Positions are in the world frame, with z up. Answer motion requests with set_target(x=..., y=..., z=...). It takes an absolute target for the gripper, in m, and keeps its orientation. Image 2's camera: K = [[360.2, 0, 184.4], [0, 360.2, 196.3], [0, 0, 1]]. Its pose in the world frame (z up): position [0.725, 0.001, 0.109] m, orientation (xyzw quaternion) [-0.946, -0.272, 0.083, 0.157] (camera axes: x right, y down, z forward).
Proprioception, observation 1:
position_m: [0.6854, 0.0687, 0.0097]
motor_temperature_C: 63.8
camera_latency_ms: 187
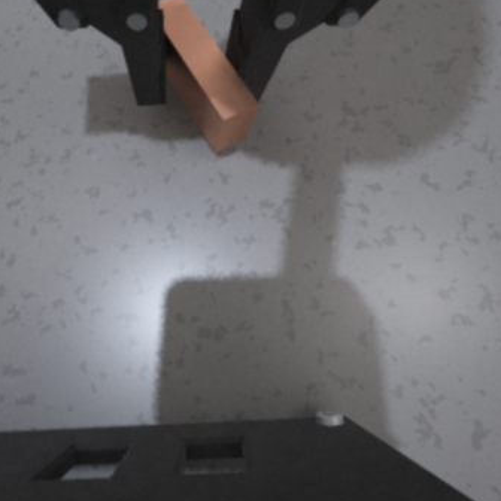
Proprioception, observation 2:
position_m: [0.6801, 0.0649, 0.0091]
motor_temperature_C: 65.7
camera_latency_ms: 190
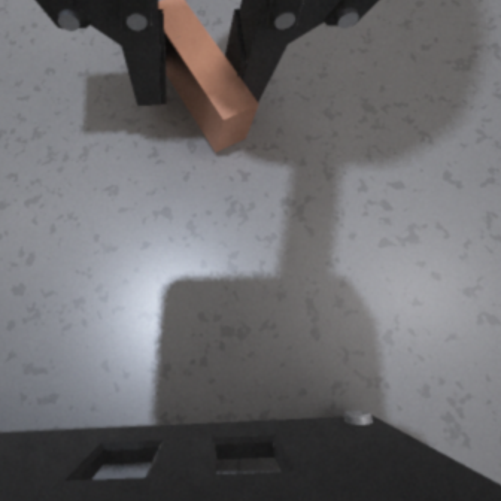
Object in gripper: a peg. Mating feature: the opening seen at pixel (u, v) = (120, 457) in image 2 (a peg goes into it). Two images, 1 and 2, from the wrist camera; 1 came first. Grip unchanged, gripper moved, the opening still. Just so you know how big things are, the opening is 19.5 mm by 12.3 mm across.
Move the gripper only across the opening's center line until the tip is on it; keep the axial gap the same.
set_target(x=0.6545, y=0.0463, z=0.0233)
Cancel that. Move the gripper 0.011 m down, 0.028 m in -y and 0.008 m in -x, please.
set_target(x=0.6721, y=0.0369, z=-0.0019)
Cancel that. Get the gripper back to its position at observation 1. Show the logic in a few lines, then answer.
Now at [0.6801, 0.0649, 0.0091]
Move by [0.0053, 0.0038, 0.0006]
x: 0.6801 + 0.0053 = 0.6854
y: 0.0649 + 0.0038 = 0.0687
z: 0.0091 + 0.0006 = 0.0097
Final answer: set_target(x=0.6854, y=0.0687, z=0.0097)
